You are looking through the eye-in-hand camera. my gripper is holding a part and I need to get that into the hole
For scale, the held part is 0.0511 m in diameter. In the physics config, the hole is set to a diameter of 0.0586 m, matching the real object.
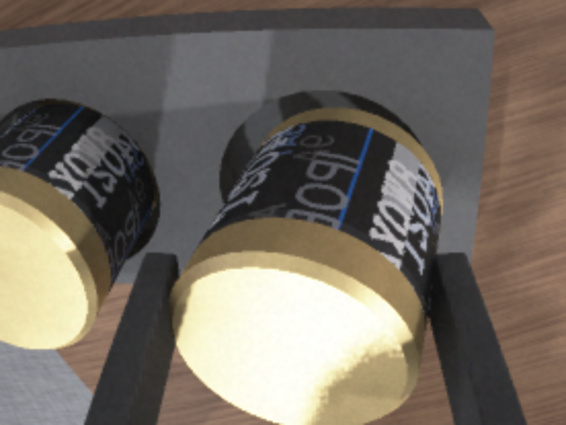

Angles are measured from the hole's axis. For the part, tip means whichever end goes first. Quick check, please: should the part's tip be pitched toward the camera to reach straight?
No
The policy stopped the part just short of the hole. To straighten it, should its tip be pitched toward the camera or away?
Its tip should be pitched away from the camera.
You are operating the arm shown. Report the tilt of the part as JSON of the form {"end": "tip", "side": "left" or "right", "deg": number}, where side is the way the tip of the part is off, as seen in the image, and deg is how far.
{"end": "tip", "side": "right", "deg": 9}
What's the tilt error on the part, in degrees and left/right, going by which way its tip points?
9° right
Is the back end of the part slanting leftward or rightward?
It slants leftward.
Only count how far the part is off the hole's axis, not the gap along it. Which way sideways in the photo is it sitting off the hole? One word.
right
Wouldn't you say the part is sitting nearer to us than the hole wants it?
Yes
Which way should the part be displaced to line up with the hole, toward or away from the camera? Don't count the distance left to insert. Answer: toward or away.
away
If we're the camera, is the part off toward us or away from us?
toward us
